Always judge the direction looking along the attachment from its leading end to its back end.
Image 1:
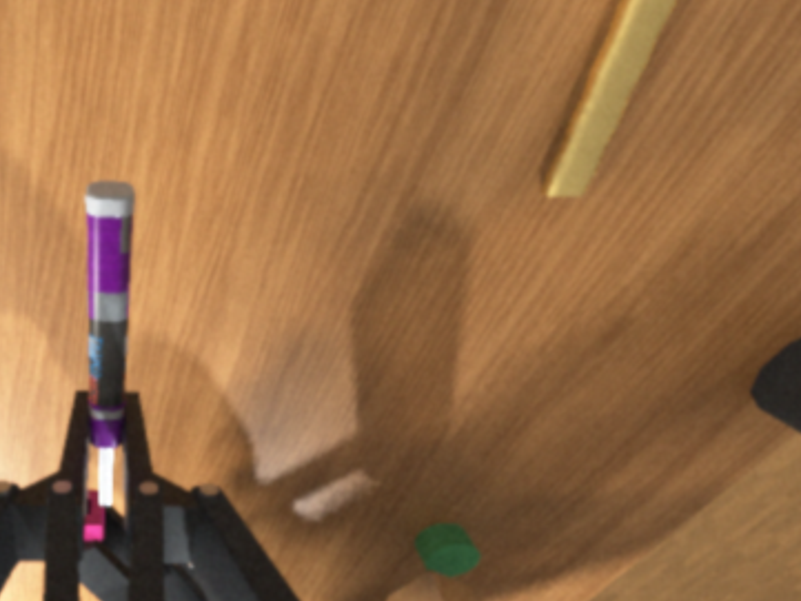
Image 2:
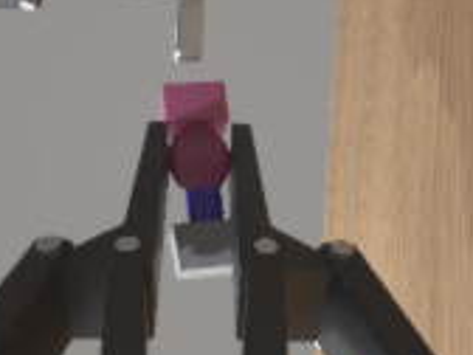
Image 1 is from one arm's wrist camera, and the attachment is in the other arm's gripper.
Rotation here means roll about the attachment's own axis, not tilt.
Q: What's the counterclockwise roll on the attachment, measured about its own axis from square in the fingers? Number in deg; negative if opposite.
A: +5
